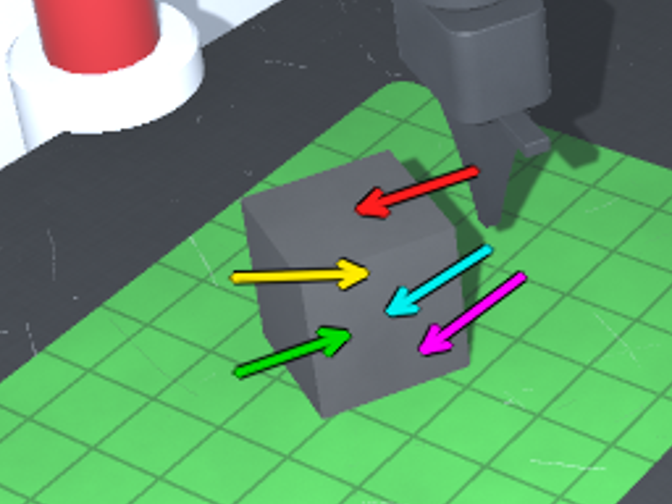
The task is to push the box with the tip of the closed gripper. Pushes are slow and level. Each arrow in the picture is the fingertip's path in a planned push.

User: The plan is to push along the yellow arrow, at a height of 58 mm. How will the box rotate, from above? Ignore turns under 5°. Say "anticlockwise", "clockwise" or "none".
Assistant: anticlockwise

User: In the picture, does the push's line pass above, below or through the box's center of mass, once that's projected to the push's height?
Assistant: Below it

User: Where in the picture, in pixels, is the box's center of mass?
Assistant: (356, 283)

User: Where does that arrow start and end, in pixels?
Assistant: From (235, 277) to (362, 273)
